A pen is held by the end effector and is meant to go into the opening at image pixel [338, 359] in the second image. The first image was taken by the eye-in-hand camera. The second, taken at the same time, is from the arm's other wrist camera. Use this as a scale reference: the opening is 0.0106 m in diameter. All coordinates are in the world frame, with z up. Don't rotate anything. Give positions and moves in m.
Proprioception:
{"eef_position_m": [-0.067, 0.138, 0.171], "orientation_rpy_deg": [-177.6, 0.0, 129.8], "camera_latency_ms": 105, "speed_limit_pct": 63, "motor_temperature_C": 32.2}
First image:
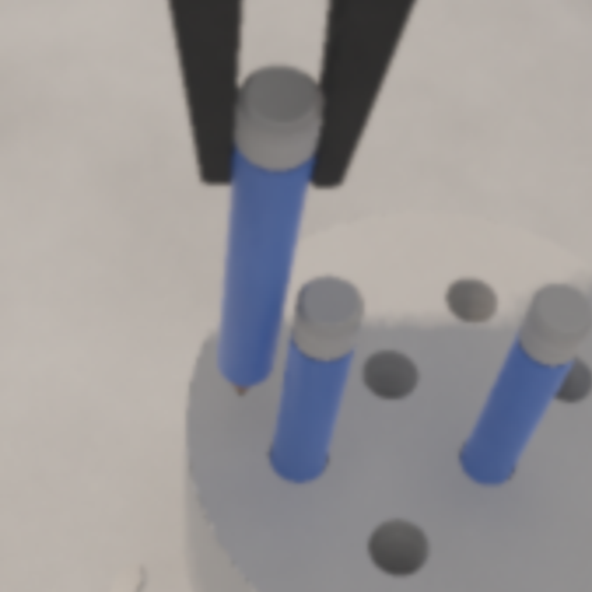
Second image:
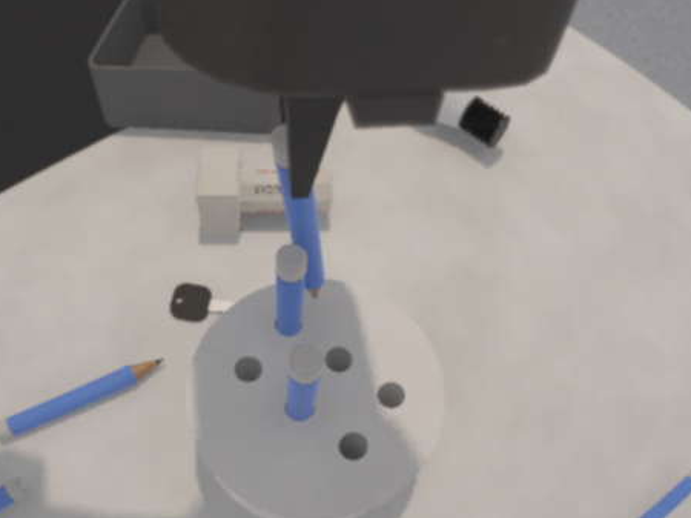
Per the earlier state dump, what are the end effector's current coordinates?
[-0.067, 0.138, 0.171]
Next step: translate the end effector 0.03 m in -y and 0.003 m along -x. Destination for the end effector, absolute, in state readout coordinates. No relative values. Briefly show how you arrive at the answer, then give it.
Now at [-0.067, 0.138, 0.171]
Move by [-0.003, -0.030, 0.000]
x: -0.067 - 0.003 = -0.070
y: 0.138 - 0.030 = 0.108
z: 0.171 + 0.000 = 0.171
Answer: [-0.070, 0.108, 0.171]
